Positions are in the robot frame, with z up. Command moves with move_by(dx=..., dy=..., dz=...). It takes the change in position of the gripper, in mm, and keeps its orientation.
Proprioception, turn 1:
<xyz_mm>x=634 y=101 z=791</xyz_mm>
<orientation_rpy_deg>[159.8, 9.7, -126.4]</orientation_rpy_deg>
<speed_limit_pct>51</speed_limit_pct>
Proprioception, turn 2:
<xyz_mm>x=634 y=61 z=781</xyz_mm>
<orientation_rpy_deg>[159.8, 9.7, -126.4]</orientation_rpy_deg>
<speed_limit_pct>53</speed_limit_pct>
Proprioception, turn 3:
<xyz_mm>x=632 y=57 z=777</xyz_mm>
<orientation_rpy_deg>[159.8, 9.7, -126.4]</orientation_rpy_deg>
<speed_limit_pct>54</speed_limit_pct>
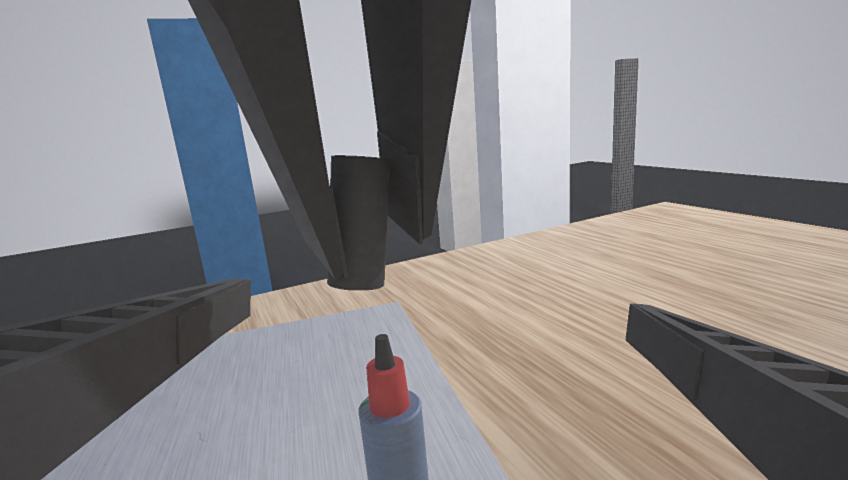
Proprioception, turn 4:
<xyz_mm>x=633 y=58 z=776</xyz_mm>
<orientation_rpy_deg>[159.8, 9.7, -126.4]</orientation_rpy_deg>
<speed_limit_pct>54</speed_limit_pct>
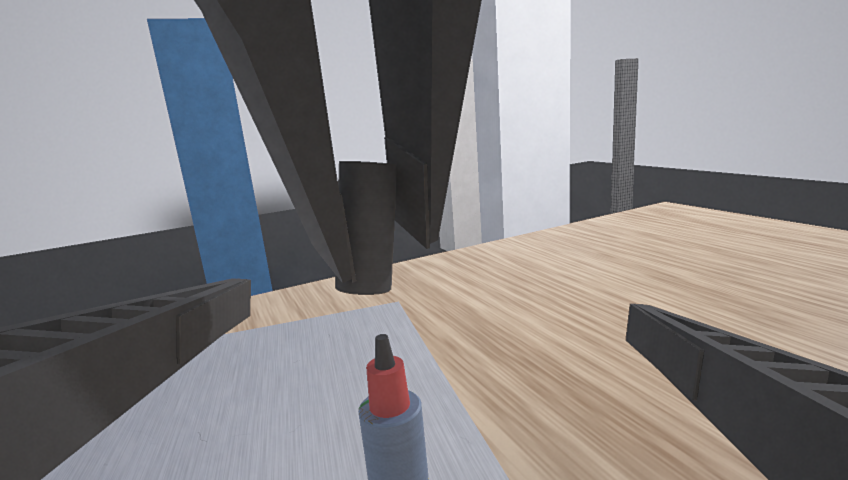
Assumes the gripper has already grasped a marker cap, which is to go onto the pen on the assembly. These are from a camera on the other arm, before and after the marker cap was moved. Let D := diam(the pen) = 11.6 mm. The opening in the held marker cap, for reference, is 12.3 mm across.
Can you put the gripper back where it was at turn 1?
move_by(dx=1, dy=43, dz=15)

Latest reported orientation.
[159.8, 9.7, -126.4]

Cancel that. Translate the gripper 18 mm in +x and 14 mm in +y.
move_by(dx=18, dy=14, dz=0)

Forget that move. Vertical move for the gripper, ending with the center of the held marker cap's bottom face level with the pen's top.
move_by(dx=0, dy=0, dz=-15)
